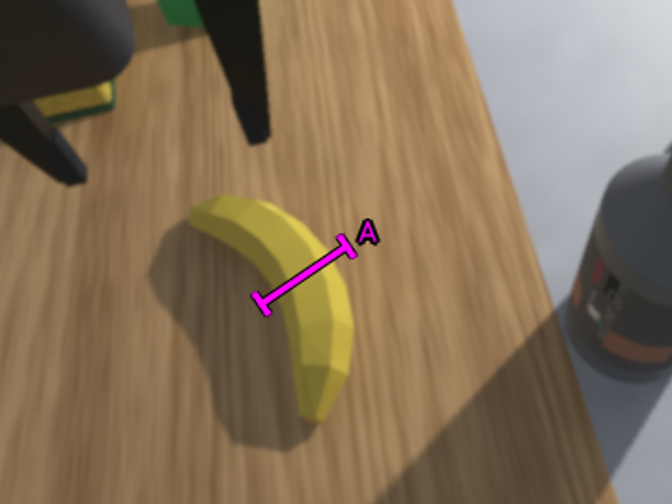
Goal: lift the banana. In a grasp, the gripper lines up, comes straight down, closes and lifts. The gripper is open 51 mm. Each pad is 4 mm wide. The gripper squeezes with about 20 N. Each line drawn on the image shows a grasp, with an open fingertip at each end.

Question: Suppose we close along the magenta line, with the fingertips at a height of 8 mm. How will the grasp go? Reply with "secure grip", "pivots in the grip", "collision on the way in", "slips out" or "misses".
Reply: secure grip
